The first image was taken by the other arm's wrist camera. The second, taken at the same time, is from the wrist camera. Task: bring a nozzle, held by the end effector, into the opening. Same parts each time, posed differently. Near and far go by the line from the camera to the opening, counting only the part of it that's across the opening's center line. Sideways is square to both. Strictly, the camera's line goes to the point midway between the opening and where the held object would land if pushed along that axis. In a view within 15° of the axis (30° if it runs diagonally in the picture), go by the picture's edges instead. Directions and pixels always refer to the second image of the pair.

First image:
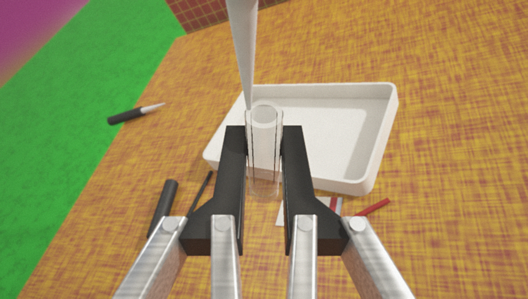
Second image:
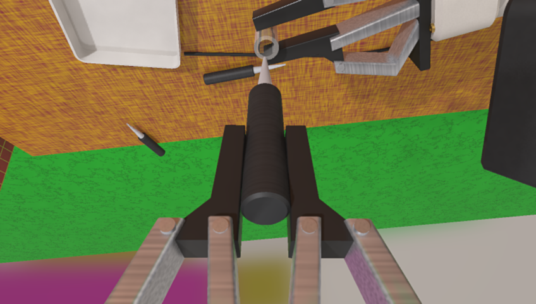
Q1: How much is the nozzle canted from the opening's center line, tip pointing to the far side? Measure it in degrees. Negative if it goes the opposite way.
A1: -1

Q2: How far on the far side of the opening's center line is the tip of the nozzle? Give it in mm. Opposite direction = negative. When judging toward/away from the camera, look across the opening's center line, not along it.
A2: 5.8

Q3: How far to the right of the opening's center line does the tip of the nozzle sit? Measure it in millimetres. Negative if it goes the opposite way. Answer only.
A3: -0.8
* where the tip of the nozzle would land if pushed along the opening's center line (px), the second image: (264, 58)
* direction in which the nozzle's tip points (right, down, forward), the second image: [-0.01, -0.64, 0.77]

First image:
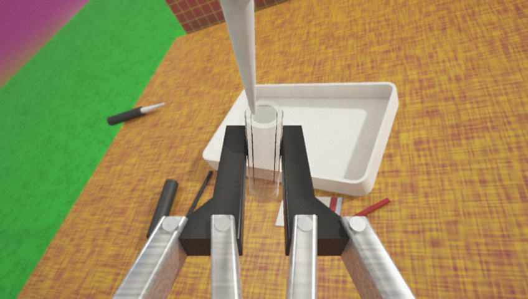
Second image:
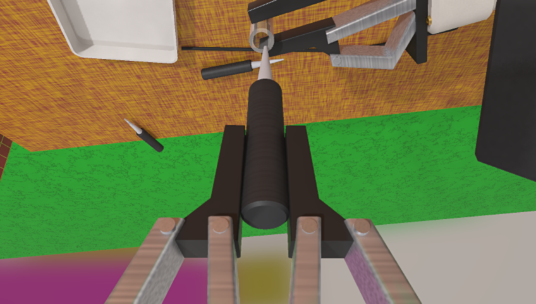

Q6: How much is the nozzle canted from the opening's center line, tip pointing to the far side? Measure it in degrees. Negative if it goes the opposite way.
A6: -5

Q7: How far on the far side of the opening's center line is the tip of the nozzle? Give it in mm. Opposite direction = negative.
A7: 3.0

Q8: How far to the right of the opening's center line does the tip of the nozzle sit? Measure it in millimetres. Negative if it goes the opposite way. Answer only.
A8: 2.2
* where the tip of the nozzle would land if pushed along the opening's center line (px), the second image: (265, 46)
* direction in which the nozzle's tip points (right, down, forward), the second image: [0.00, -0.71, 0.71]

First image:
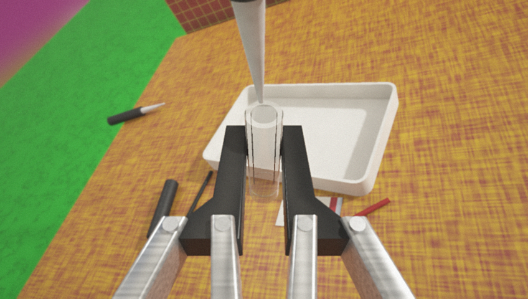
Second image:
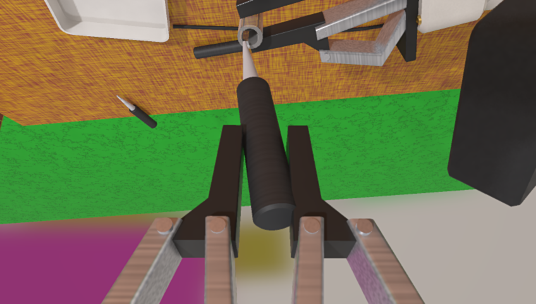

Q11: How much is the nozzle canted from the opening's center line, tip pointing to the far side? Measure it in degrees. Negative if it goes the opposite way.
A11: -1

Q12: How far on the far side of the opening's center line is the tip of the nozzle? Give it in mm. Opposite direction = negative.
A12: 2.3

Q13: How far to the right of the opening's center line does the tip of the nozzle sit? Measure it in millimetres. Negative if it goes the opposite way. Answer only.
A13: -2.7
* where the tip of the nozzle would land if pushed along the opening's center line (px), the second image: (244, 40)
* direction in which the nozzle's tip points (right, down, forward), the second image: [-0.14, -0.73, 0.67]

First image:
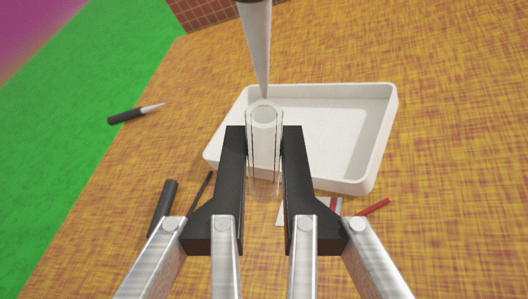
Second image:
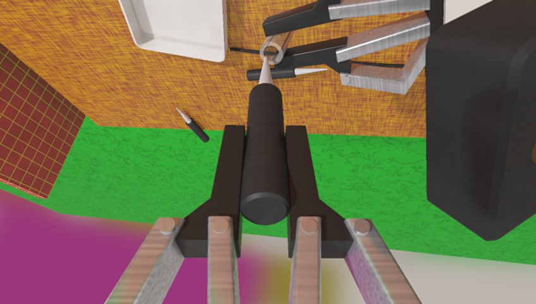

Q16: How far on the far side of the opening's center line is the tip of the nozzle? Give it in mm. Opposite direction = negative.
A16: 0.8

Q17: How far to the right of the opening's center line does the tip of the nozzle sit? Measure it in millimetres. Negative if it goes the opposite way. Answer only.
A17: -1.3
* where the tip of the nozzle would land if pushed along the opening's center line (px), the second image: (268, 53)
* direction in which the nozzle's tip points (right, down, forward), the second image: [0.00, -0.64, 0.76]
